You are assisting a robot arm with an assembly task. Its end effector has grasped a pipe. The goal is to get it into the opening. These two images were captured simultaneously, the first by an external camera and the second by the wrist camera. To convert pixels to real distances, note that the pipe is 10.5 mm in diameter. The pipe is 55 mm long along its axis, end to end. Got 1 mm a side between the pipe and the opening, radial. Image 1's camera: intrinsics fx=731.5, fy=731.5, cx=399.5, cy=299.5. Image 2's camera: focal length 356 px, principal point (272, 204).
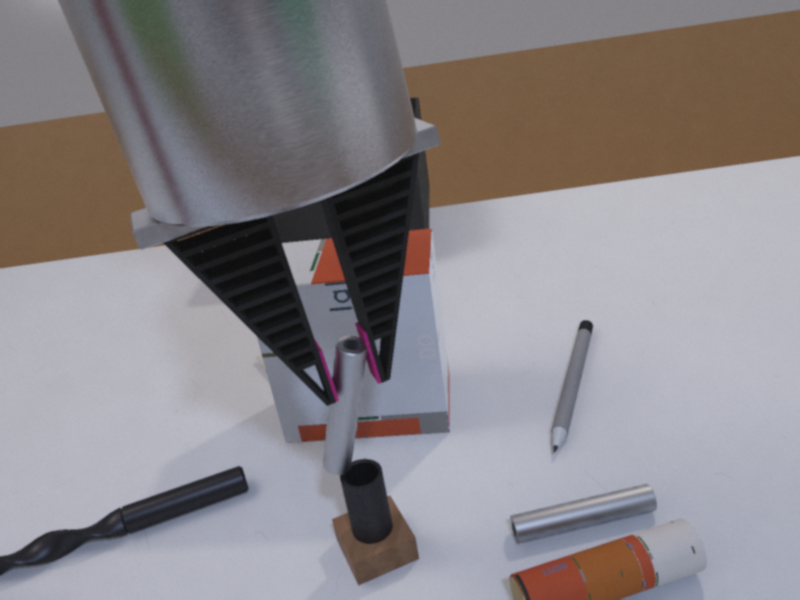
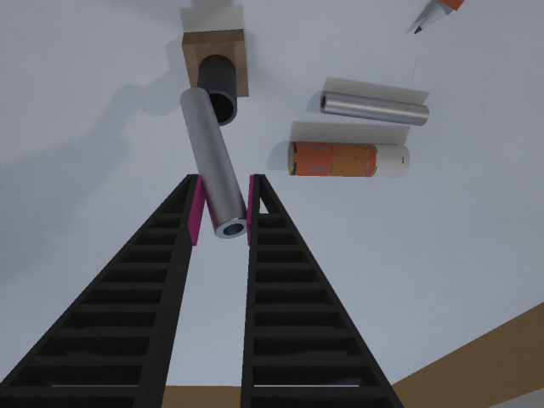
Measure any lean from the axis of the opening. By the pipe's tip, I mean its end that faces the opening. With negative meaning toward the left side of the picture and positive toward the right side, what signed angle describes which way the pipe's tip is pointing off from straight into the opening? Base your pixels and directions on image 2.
-14.5°

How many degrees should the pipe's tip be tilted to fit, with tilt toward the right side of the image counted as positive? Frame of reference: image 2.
14.5°

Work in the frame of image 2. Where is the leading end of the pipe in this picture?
(194, 99)

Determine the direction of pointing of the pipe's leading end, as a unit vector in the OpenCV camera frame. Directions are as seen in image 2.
[-0.31, -0.80, 0.51]

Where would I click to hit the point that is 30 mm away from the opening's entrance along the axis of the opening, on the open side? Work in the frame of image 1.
(347, 408)

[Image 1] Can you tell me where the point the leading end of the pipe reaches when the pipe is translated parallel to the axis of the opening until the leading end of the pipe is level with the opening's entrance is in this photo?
(338, 470)

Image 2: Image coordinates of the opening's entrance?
(216, 109)

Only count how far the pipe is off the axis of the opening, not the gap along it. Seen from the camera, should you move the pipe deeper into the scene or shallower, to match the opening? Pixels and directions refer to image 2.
Deeper

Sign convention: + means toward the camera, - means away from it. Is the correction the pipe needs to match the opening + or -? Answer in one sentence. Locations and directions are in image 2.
The correction is -.

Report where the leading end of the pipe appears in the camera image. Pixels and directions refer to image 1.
(337, 464)

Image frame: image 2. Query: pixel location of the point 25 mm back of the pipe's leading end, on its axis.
(210, 150)

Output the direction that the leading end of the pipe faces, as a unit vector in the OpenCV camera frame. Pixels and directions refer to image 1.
[-0.13, 0.83, 0.54]

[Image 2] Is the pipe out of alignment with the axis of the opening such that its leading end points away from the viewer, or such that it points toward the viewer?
Toward

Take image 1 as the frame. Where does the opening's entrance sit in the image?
(361, 473)

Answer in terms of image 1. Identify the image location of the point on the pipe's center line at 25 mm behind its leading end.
(343, 413)

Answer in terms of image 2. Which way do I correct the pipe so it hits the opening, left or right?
right

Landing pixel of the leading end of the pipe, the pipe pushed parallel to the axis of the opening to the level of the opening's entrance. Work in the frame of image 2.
(195, 95)

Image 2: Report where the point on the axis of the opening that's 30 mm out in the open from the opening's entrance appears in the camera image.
(214, 162)
